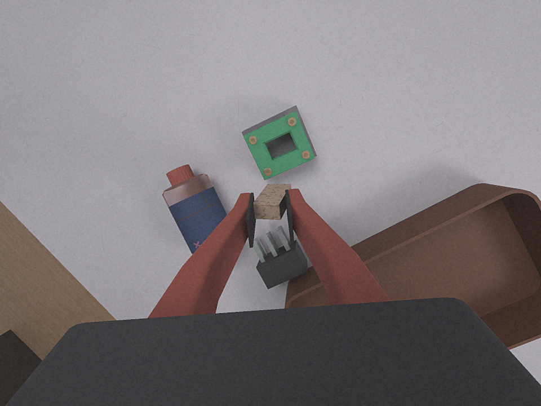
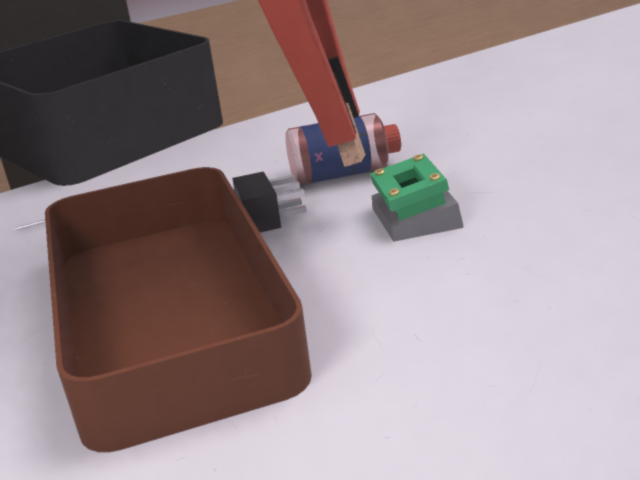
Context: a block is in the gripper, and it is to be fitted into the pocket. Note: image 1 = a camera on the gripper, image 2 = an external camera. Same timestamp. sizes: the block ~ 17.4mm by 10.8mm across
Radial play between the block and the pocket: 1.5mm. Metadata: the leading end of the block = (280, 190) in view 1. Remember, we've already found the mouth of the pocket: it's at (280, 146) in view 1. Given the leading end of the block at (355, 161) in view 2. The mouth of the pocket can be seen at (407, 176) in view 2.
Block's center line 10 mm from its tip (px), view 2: (350, 145)
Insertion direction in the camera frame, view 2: [0.29, 0.82, 0.50]
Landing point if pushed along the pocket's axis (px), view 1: (280, 184)
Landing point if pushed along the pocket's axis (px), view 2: (362, 183)
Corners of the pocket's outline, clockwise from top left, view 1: (264, 144), (289, 132), (297, 149), (272, 160)
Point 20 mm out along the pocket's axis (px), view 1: (280, 151)
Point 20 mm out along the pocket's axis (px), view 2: (399, 148)
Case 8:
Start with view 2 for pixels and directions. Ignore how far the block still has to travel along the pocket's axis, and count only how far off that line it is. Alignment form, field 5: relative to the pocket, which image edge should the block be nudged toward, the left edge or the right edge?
Right edge
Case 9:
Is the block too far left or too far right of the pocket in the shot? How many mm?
Left, 28 mm
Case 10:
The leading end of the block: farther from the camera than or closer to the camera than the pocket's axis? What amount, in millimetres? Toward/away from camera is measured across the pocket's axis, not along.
Farther, 8 mm
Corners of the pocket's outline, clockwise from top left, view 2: (392, 174), (412, 166), (423, 179), (401, 187)
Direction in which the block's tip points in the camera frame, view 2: [0.32, 0.91, 0.26]
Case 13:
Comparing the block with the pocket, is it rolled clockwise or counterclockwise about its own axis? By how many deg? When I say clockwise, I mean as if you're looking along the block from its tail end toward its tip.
Clockwise, 20°
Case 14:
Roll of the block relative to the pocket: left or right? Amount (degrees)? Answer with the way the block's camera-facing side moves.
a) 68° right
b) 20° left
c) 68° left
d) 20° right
b
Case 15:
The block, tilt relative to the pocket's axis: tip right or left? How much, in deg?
Right, 2°
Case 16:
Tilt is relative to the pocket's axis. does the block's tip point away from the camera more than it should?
no
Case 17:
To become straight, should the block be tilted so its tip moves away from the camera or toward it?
It should be tilted so its tip moves away from the camera.
